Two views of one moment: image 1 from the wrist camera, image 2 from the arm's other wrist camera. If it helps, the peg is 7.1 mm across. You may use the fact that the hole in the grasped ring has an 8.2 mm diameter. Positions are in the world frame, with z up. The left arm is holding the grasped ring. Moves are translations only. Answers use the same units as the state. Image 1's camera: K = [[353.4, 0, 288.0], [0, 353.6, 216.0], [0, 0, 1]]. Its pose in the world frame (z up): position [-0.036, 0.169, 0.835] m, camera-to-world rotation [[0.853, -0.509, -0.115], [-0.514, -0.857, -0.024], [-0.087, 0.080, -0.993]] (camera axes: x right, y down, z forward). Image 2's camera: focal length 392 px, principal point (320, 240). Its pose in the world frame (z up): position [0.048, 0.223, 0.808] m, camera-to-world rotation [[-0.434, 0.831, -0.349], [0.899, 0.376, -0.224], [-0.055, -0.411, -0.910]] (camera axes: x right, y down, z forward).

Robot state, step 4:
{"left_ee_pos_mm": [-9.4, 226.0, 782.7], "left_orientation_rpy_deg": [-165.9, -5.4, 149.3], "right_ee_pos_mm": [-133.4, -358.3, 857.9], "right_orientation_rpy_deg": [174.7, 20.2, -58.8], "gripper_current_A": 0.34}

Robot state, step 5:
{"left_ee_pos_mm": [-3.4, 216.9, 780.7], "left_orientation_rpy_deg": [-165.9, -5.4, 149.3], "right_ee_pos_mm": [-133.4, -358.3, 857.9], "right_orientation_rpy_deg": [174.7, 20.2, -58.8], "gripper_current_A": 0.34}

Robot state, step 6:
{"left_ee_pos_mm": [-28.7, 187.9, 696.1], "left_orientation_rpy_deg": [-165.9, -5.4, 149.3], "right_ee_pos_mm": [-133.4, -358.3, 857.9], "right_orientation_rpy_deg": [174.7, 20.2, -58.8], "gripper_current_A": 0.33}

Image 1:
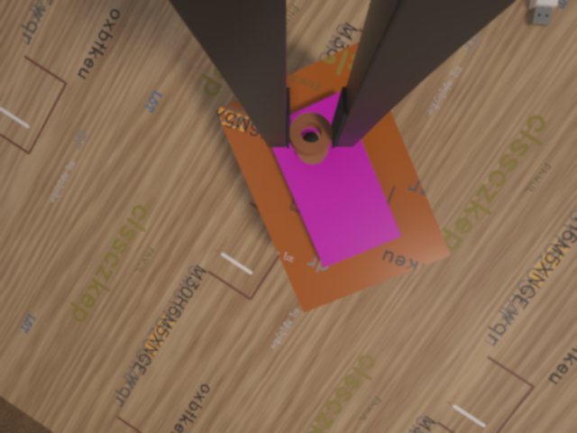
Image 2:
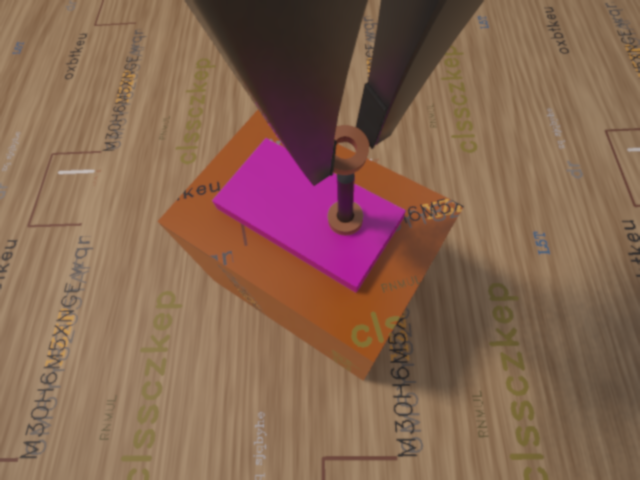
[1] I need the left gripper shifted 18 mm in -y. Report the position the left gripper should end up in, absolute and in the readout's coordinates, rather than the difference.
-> [-28.7, 169.9, 696.1]
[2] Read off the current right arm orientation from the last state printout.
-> [174.7, 20.2, -58.8]
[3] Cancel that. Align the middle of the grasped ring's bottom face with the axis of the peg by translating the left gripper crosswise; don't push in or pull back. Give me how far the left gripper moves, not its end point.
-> [0.4, 0.8, 0.0]
